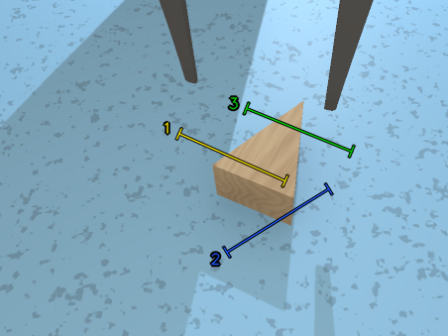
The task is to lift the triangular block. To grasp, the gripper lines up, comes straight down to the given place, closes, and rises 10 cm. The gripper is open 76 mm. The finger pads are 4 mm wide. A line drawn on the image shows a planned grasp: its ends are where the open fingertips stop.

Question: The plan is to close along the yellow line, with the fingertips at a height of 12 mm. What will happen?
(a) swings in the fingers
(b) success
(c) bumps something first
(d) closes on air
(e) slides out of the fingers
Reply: c
